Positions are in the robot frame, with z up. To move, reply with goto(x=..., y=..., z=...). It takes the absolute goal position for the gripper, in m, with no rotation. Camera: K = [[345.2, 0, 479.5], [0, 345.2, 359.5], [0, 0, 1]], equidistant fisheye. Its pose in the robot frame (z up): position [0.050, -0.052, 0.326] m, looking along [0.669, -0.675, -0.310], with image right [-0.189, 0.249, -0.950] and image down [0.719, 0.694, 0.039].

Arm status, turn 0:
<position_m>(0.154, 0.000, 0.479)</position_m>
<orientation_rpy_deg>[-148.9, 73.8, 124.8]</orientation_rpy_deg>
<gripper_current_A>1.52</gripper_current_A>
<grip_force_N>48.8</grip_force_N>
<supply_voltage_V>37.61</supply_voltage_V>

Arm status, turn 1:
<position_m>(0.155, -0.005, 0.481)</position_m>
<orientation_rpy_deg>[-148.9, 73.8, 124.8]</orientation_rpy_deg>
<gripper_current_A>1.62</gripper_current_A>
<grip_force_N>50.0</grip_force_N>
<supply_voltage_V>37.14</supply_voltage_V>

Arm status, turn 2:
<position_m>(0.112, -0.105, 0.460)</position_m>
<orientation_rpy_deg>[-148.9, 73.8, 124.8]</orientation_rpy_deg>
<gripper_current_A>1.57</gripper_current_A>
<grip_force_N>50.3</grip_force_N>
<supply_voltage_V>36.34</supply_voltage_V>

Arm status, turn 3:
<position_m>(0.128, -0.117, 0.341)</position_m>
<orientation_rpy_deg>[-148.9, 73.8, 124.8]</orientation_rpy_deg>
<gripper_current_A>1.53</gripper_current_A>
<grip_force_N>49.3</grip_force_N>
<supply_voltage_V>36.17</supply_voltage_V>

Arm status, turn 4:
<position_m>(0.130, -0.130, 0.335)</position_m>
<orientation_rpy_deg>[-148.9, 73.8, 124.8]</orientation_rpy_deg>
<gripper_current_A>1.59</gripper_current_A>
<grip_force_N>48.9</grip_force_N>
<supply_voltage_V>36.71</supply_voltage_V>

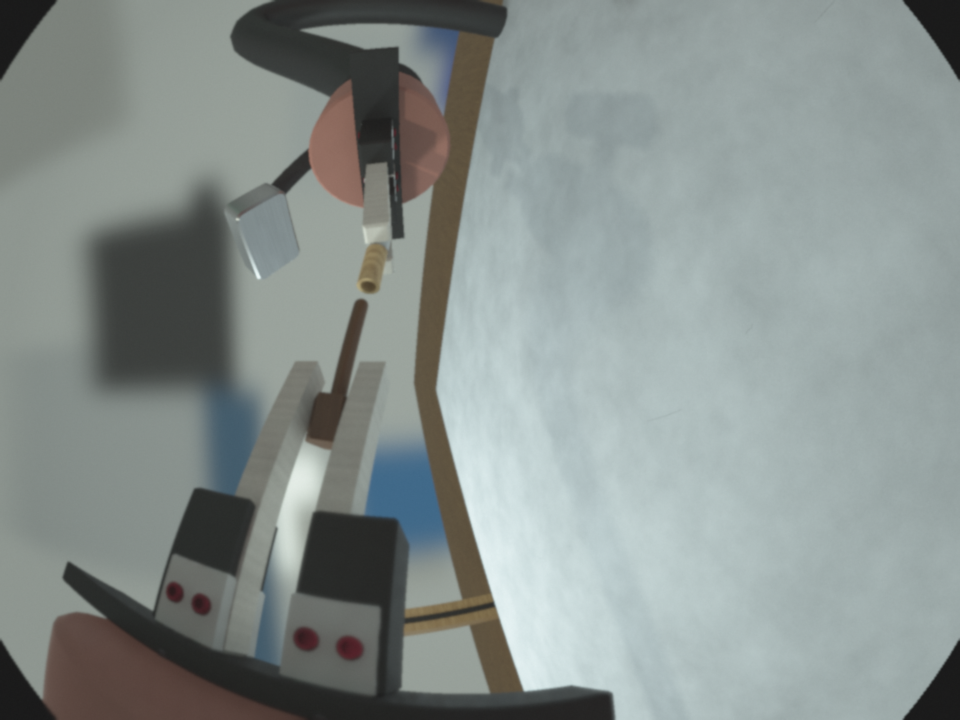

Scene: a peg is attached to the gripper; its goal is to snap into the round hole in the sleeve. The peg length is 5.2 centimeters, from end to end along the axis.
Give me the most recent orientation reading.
[-148.9, 73.8, 124.8]
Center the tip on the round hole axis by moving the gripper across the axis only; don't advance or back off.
goto(x=0.123, y=-0.127, z=0.333)
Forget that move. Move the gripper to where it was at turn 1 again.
goto(x=0.155, y=-0.005, z=0.481)
